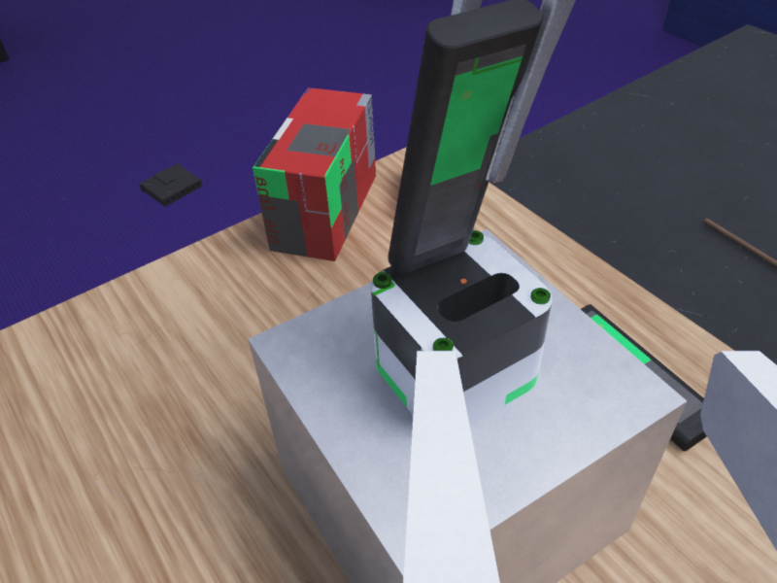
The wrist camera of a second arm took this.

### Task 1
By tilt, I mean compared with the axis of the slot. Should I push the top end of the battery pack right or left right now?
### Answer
Left
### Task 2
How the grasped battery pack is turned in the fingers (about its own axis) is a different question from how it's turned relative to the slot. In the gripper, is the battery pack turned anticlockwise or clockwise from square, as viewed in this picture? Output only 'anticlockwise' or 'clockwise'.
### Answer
clockwise
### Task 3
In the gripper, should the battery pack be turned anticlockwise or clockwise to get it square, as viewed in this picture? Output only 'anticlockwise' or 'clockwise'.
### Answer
anticlockwise
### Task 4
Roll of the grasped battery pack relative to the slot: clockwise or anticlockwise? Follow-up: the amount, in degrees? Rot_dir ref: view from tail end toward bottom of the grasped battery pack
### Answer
5° clockwise
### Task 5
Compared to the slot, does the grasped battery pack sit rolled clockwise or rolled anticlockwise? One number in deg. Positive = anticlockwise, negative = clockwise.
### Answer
-5
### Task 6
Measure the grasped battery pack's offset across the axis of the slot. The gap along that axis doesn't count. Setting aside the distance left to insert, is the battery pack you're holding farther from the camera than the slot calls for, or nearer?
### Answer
Farther
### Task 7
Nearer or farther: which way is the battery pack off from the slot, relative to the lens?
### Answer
Farther
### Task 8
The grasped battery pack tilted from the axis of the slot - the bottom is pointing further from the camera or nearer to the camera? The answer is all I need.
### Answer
Further
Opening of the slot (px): x=478, y=296
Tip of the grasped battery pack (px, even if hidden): x=428, y=251
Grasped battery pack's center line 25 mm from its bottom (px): x=439, y=206
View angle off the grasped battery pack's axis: 36°
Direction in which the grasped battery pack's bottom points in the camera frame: [-0.10, 0.52, 0.85]
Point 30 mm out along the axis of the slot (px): x=484, y=225
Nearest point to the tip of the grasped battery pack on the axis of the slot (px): x=479, y=289
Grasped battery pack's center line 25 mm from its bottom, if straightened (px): x=428, y=192
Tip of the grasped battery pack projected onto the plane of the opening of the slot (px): x=428, y=258
